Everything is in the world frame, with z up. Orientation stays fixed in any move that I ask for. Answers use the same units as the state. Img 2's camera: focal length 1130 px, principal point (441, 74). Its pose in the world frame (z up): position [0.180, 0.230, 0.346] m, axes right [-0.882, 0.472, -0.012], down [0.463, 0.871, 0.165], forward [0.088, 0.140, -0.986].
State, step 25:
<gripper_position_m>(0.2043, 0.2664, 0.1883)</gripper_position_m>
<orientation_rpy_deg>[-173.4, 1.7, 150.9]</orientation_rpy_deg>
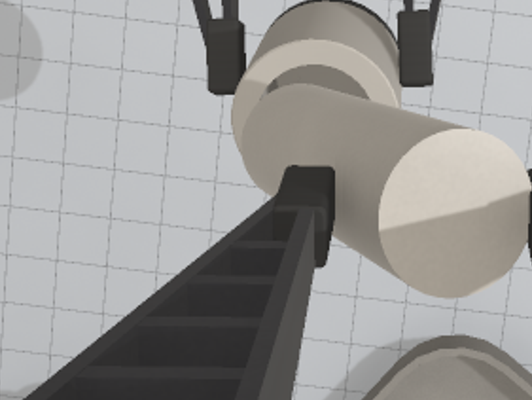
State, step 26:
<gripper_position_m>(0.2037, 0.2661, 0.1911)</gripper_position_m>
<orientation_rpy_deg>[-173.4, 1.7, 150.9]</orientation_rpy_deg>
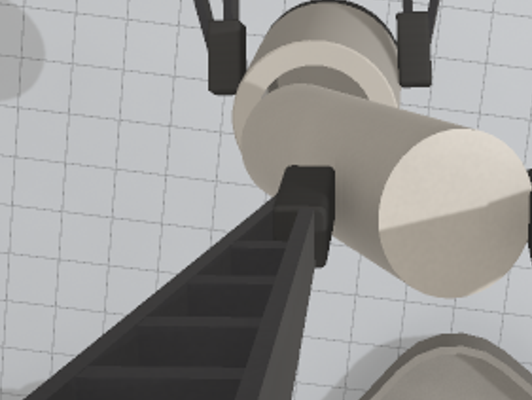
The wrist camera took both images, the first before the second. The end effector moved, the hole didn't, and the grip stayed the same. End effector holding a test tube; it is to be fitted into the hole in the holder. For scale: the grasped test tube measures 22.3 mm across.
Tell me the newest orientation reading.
[-173.4, 1.7, 150.9]
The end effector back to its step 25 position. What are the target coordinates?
(0.2043, 0.2664, 0.1883)
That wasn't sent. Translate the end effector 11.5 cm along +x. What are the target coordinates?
(0.3187, 0.2661, 0.1911)
